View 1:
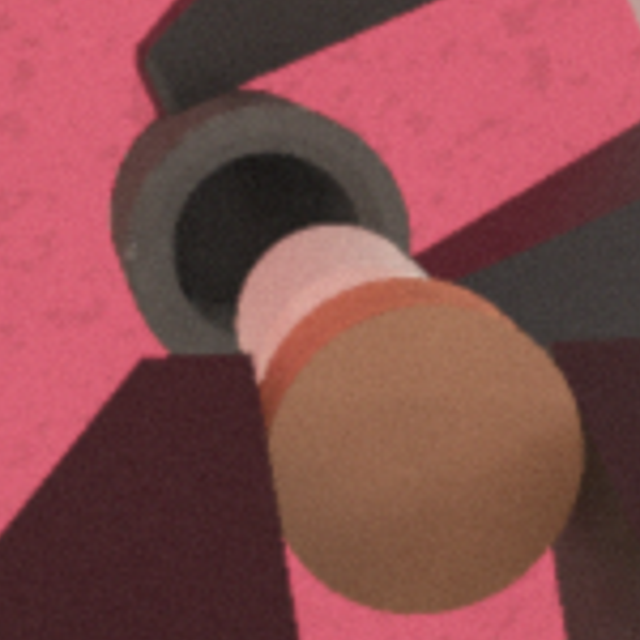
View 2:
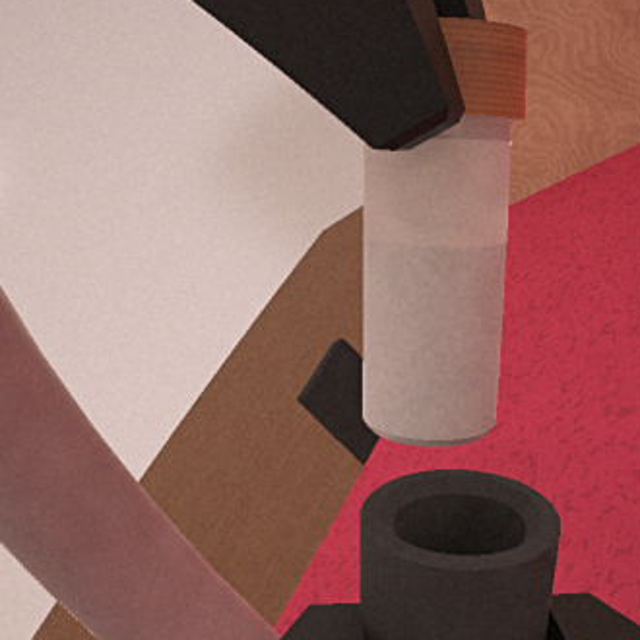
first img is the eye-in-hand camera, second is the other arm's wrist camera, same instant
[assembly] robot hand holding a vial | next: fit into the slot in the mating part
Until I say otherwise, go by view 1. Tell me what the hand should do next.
Swing the vial's rear end 3.1° to the right, pivoting on its tip. Move the vial 3 mm to the left and 3 mm toward the top of the picture. Then push it straight in.
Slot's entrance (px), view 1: (271, 250)
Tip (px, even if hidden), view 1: (331, 318)
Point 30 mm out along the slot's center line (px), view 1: (338, 320)
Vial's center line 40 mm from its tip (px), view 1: (421, 456)
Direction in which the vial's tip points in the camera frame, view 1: [0.01, -0.11, 0.99]
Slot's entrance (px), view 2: (460, 512)
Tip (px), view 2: (428, 424)
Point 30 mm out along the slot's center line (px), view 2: (471, 254)
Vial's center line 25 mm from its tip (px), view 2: (436, 191)
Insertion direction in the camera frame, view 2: [0.03, 0.87, 0.49]
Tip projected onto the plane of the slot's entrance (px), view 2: (425, 518)
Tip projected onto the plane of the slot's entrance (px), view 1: (306, 291)

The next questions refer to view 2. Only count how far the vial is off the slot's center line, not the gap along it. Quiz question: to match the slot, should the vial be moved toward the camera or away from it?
Away from it

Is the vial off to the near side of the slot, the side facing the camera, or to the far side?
near
